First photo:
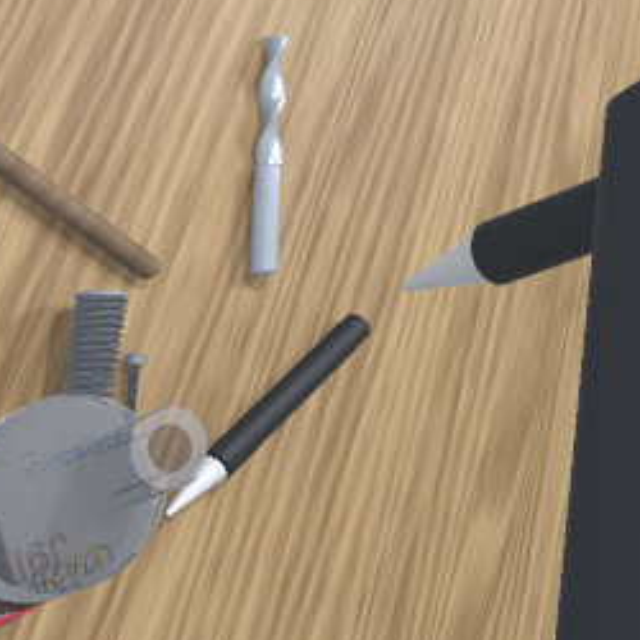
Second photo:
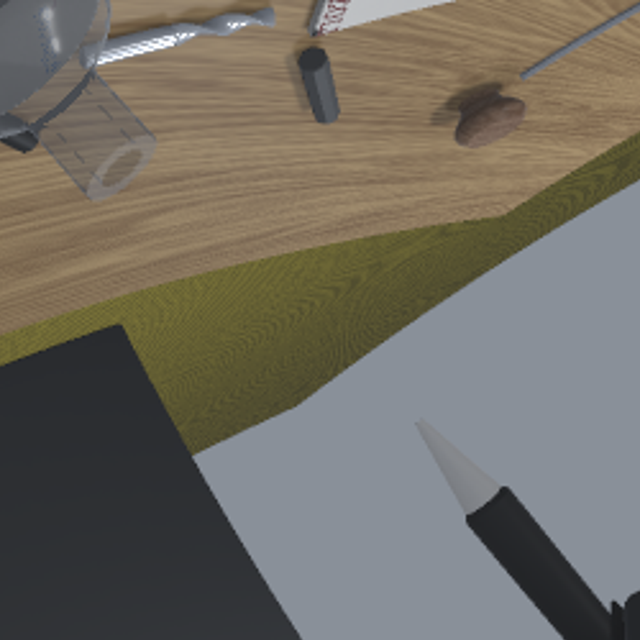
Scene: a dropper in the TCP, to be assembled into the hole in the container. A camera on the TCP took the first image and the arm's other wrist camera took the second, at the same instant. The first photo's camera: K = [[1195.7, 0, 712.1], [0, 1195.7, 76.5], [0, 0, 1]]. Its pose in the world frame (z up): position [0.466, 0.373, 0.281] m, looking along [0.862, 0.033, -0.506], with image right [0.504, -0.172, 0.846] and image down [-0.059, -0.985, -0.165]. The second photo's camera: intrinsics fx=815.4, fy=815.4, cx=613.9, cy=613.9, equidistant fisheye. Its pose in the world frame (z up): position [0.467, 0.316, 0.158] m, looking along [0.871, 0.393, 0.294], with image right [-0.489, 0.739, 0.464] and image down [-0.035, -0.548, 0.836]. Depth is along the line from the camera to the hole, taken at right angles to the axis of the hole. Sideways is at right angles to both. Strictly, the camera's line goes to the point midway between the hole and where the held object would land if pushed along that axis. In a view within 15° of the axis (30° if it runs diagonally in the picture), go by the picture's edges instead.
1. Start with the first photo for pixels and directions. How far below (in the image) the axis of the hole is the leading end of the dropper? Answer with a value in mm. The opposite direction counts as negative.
-8

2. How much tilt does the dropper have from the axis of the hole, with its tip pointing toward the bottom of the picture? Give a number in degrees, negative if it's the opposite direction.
-3

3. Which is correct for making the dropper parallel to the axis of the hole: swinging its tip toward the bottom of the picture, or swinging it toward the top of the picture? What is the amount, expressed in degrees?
3 degrees down

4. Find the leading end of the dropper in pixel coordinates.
(406, 286)

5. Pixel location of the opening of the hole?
(170, 447)

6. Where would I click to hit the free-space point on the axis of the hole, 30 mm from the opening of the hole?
(280, 400)

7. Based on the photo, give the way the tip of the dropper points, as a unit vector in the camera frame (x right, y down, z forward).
[-0.81, 0.34, 0.47]

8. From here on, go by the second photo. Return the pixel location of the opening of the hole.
(122, 168)

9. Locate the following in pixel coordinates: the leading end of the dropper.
(418, 421)

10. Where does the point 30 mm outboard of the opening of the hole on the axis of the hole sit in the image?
(239, 298)

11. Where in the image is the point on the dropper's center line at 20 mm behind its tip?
(497, 518)

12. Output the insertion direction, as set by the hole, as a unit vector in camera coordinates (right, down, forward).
[-0.62, -0.68, -0.38]

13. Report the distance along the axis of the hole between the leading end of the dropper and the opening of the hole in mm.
63 mm

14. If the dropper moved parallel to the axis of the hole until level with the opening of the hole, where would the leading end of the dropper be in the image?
(161, 139)

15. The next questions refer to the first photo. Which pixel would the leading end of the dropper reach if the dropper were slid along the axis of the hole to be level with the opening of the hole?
(156, 402)
